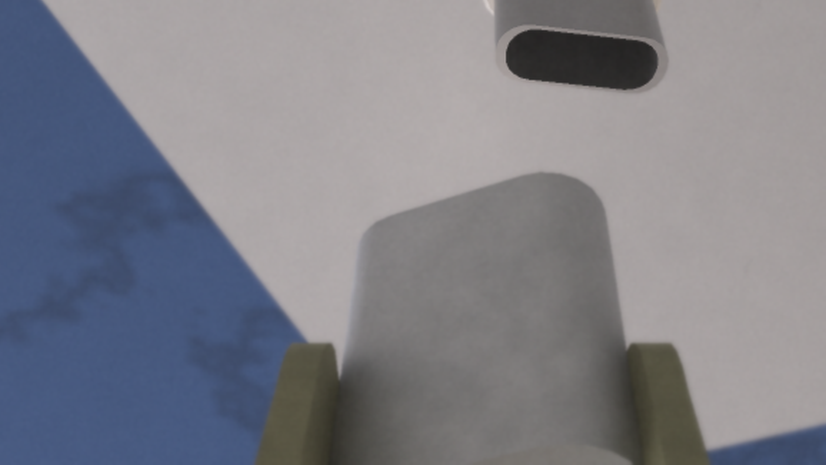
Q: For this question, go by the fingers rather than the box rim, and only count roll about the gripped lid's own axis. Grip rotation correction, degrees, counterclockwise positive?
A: -22°

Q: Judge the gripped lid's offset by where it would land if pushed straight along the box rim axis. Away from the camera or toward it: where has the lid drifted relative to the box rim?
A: Away from it

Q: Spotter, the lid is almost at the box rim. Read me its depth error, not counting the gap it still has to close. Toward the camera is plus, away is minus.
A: -0.9 mm

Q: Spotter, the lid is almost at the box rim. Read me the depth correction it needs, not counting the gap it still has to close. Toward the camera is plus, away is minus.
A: +0.9 mm

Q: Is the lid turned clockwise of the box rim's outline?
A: No.

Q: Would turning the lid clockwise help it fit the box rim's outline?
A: Yes.

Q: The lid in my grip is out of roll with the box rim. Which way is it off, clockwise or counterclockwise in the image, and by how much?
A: Counterclockwise, by 30°.

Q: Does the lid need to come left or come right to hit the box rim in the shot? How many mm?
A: Right, 12.7 mm
